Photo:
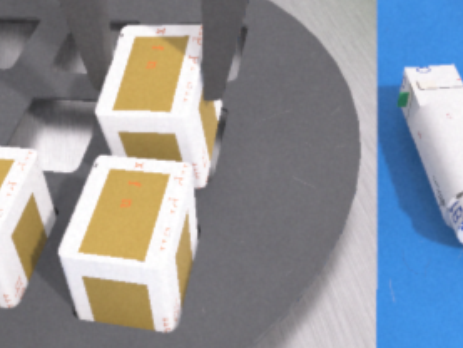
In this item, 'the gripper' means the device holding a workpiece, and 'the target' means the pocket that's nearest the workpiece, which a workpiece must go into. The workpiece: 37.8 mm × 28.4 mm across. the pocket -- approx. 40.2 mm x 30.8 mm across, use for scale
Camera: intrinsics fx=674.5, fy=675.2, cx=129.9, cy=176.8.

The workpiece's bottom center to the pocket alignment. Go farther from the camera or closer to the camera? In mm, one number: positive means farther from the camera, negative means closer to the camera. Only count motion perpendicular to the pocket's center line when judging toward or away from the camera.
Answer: 4.9
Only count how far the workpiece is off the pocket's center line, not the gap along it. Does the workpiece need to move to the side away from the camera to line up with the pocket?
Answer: Yes
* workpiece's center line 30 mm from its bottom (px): (156,81)
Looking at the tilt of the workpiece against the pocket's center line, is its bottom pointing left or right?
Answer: right
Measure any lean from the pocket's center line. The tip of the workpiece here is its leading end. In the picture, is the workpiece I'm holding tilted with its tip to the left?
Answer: No
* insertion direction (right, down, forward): [0.12, 0.71, 0.69]
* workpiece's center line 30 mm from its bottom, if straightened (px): (166,70)
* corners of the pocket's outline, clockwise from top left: (147,102), (229,107), (211,185), (120,177)
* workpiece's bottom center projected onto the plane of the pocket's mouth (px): (174,151)
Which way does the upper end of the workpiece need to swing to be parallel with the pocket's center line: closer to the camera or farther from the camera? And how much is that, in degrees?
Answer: farther, 8 degrees
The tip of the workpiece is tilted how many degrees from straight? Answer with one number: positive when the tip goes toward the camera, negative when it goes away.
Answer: -8°
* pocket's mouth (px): (177,141)
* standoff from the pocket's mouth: 3.9 mm
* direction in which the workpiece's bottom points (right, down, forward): [0.22, 0.59, 0.78]
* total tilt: 10 degrees
